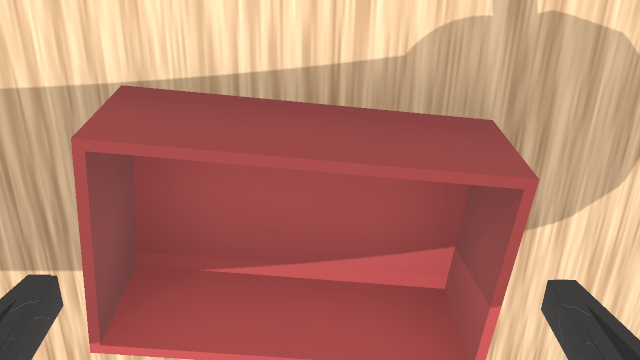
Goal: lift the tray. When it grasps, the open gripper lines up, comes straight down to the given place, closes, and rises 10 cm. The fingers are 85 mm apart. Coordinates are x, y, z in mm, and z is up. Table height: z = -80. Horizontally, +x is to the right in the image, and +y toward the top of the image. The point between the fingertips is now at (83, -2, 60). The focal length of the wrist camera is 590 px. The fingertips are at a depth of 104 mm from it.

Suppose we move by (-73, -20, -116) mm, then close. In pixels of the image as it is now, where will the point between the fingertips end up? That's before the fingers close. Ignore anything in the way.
(109, 144)

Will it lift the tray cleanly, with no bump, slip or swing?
Yes.

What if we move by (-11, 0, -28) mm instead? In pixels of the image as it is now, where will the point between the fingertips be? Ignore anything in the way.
(257, 213)

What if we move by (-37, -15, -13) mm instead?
(126, 314)
